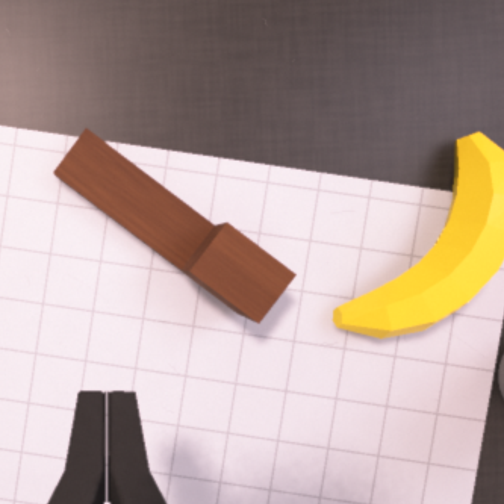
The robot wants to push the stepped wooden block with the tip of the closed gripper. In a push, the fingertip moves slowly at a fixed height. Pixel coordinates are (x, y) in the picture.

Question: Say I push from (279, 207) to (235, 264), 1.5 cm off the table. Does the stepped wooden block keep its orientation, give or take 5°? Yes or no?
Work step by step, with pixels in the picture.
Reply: In the picture, it goes mostly down.
The center of mass is at (193, 243).
The push's line passes right of the center of mass.
Pushing down, right of the center of mass, turns it clockwise.
Answer: No
